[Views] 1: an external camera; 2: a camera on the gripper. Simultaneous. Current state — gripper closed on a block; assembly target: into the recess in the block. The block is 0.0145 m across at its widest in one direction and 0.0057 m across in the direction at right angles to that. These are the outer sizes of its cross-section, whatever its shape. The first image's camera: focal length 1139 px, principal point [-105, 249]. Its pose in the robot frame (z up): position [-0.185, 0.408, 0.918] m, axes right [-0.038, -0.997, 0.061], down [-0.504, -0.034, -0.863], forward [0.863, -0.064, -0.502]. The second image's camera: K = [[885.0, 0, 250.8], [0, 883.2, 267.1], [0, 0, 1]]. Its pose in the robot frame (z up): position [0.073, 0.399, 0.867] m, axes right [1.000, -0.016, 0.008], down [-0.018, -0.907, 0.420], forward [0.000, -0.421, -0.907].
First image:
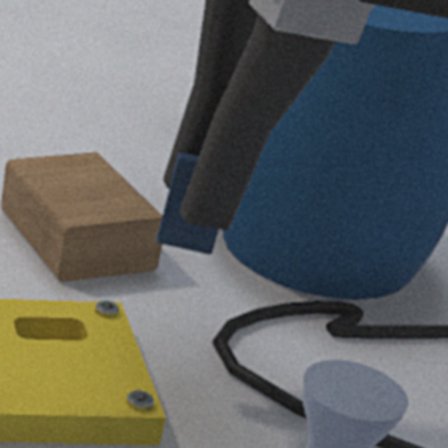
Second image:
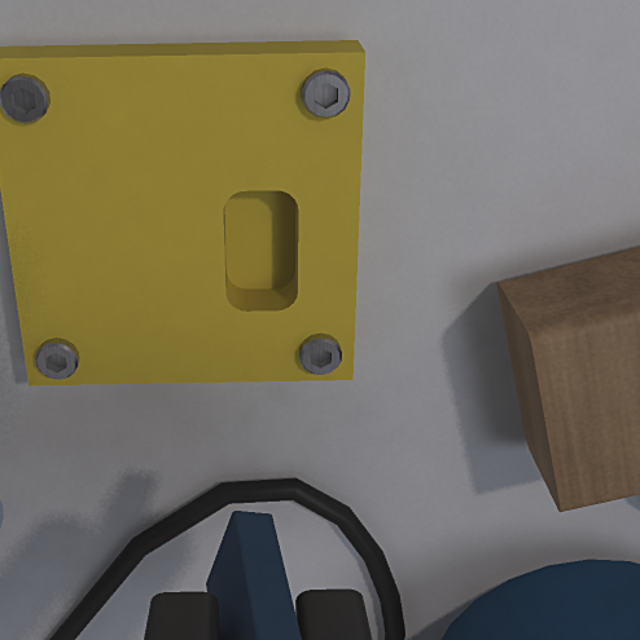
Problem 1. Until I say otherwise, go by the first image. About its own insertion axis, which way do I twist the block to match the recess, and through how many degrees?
Counterclockwise, through 17 degrees.
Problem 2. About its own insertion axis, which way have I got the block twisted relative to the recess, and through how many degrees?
Clockwise, through 17 degrees.
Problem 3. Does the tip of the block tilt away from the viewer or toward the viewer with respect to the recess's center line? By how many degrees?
toward, 10 degrees
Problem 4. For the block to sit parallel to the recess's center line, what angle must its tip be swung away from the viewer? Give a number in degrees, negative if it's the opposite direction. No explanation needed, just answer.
10
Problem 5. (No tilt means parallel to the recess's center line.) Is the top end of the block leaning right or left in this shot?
Right.
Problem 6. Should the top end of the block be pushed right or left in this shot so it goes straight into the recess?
Left.
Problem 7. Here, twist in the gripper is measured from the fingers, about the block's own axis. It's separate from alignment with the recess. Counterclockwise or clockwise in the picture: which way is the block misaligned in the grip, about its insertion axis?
clockwise
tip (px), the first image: [183, 246]
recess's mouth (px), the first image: [50, 328]
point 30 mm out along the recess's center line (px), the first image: [65, 234]
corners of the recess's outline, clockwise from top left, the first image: [12, 316], [82, 318], [90, 341], [17, 339]
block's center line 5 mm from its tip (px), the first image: [188, 228]
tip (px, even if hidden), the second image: [237, 547]
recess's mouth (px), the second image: [261, 252]
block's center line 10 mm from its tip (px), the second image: [249, 608]
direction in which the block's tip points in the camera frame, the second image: [-0.16, -0.50, 0.85]
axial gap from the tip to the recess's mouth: 29.9 mm
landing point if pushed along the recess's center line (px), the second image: [239, 421]
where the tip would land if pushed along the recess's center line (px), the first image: [163, 340]
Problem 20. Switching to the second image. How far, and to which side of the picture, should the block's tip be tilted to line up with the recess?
8° to the right
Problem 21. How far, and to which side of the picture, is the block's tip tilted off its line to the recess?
8° to the left
